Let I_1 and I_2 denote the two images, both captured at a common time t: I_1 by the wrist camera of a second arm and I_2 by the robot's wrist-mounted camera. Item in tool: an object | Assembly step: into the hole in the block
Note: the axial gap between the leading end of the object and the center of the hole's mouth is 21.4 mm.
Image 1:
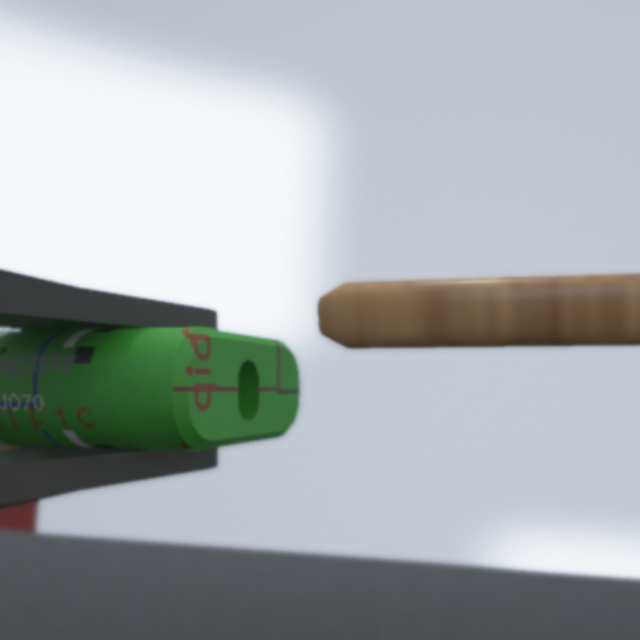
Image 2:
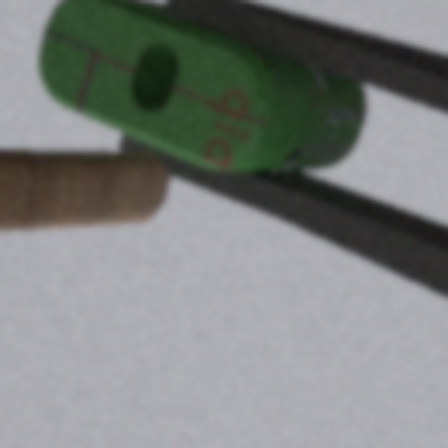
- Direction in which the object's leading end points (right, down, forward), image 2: [0.40, 0.00, 0.92]
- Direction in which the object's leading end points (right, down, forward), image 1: [-0.99, 0.00, 0.17]

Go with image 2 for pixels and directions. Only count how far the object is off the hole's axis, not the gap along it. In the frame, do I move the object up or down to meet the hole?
up

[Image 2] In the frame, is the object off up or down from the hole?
down
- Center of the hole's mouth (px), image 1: (248, 390)
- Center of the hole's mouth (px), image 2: (154, 78)
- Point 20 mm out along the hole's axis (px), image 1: (355, 390)
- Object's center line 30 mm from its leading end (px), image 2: (29, 189)

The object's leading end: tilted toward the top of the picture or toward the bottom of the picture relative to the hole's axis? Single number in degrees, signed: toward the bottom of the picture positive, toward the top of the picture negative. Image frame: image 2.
-0.1
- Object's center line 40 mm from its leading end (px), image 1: (598, 310)

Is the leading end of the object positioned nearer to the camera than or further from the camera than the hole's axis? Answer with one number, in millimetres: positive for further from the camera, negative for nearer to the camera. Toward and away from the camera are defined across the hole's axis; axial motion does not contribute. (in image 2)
-14

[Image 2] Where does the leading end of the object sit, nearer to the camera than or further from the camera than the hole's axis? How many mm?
Nearer, 14 mm
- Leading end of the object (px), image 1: (322, 316)

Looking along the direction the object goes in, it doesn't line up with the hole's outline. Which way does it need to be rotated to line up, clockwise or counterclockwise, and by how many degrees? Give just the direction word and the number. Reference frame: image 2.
clockwise 7.8

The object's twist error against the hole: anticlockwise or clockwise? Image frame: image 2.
The twist error is anticlockwise.
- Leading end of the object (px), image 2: (156, 187)
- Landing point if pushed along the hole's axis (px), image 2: (228, 185)
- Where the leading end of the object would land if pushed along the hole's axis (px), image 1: (189, 318)
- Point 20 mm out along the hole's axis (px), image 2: (83, 70)

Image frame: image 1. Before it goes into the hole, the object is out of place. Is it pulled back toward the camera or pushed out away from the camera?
Pulled back
